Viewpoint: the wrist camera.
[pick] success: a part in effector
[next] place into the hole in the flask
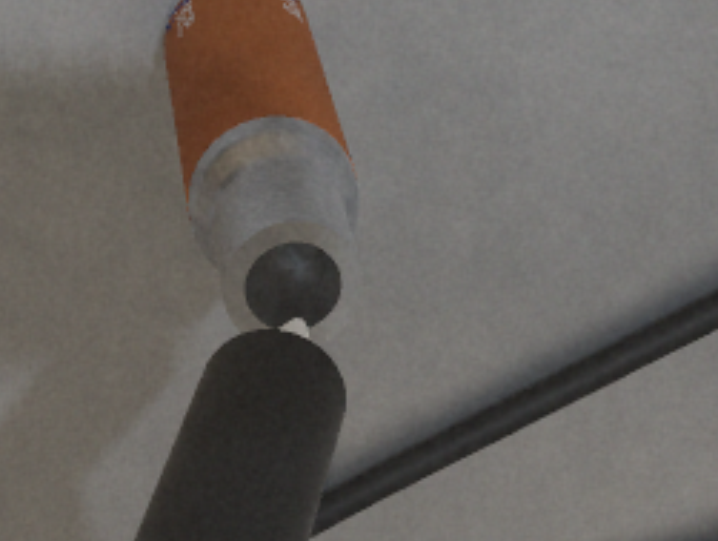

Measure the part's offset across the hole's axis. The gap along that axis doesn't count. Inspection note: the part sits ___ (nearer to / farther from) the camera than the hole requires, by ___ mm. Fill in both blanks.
Farther from, 2 mm
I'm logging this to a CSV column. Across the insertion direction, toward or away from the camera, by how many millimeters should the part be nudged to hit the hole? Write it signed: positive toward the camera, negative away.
2
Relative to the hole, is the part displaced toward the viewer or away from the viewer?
Away from the viewer
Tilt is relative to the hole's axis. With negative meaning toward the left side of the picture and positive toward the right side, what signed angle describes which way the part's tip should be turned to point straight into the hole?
-14°
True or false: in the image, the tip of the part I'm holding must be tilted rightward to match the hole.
False
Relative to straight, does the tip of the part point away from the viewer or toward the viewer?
away
